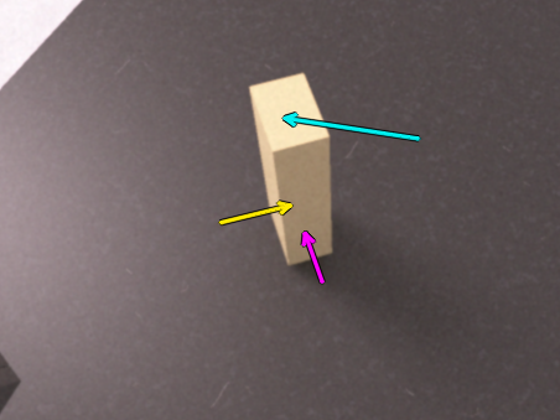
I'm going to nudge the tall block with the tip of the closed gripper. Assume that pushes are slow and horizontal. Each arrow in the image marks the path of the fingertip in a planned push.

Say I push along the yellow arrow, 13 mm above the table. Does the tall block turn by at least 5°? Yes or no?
Yes
